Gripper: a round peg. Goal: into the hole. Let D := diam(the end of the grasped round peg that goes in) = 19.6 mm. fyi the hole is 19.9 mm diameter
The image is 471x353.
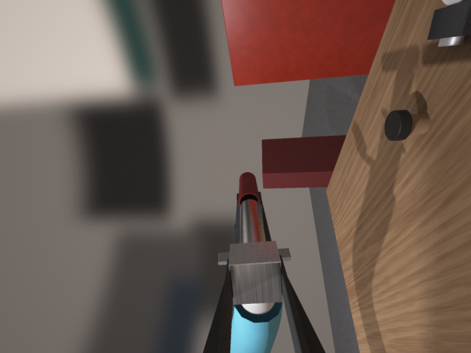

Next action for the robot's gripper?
It's lined up and straight, so push it straight in.
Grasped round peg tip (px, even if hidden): (249, 207)
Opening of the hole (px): (249, 202)
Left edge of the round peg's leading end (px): (241, 208)
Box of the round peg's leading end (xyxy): [241, 199, 258, 215]
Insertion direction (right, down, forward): [0.02, -0.31, 0.95]
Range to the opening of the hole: 23.6 cm
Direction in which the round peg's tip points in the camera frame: [0.02, -0.31, 0.95]
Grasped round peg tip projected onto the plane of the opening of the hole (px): (249, 202)
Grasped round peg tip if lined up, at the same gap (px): (249, 207)
